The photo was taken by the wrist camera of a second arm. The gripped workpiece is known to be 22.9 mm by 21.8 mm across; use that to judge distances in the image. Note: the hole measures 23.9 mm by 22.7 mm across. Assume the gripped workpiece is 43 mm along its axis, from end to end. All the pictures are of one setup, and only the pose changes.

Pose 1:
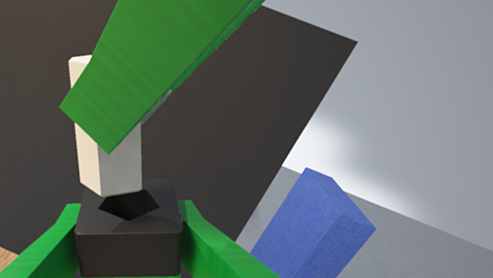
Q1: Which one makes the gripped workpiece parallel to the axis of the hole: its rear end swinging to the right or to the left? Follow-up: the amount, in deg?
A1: 0°
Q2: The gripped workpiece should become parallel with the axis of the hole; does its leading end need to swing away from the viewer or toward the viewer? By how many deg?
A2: Away, 4°
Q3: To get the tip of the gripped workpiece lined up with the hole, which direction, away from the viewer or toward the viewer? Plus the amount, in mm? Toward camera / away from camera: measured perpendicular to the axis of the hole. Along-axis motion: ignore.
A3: Away, 6 mm
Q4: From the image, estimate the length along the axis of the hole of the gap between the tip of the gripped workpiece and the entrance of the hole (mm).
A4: 12 mm

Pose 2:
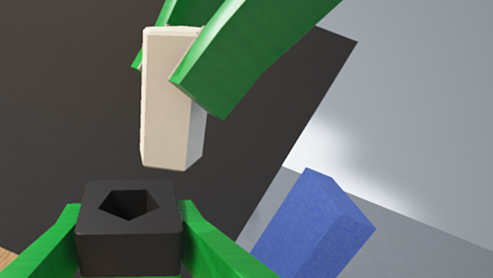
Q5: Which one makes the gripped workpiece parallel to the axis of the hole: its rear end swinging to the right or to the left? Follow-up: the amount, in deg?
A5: Left, 2°
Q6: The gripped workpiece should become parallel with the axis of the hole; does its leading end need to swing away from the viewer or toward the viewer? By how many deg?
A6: 0°
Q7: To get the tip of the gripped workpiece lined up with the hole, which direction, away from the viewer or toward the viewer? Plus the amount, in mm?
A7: 0 mm
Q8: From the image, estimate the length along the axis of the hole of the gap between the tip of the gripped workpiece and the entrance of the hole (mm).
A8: 19 mm

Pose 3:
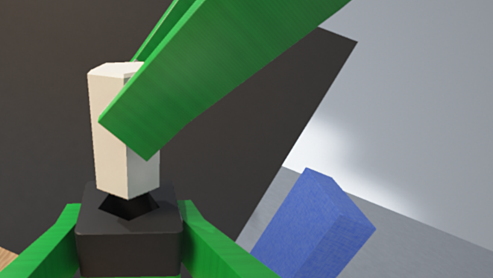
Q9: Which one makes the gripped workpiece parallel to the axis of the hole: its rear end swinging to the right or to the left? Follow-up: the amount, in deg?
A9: 0°
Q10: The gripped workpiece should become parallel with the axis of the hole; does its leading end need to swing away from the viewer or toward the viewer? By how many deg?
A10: 0°
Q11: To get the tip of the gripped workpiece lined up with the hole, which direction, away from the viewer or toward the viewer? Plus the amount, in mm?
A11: 0 mm
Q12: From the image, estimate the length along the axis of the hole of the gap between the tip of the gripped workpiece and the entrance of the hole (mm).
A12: 8 mm

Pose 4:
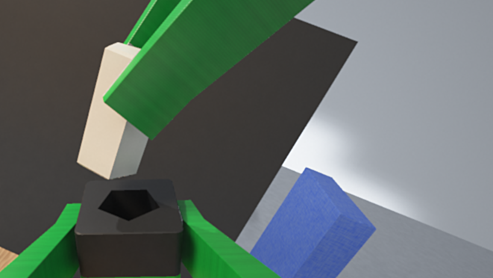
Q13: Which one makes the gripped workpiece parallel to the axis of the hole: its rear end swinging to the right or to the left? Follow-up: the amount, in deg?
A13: Left, 18°
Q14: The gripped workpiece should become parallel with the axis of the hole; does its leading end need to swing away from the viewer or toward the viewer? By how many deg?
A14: Toward, 2°
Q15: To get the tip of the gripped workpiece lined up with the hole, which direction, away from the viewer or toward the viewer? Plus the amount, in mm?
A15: Toward, 6 mm
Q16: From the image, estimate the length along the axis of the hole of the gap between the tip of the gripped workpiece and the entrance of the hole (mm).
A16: 14 mm
